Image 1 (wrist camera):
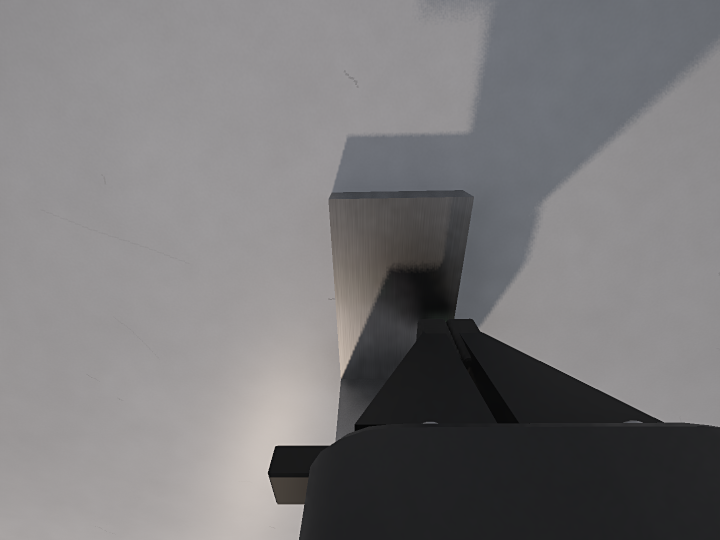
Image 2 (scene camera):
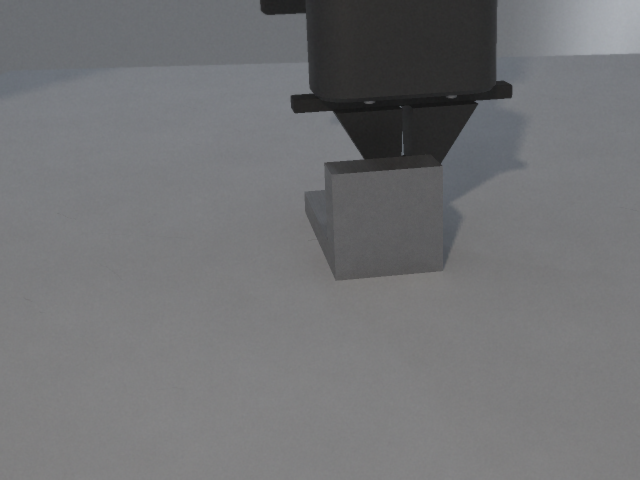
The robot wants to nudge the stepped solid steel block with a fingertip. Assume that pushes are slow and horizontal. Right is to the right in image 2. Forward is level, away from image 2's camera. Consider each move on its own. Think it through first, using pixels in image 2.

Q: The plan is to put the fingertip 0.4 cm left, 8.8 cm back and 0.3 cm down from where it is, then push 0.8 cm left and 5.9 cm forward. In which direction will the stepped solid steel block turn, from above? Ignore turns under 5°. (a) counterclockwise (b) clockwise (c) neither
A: Center of mass: (373, 219)
Path: (411, 278) to (378, 228)
The line of the push goes through the center of mass.
That leaves almost no lever to turn it.
Answer: c

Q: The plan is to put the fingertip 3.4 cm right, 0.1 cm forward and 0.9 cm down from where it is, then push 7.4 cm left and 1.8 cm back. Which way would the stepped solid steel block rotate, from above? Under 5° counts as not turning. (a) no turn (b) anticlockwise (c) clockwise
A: Center of mass: (373, 219)
Path: (480, 216) to (314, 235)
Looking along the push, its line passes 0.7 cm right of the center of mass.
Pushing on the right turns it counterclockwise.
Answer: b
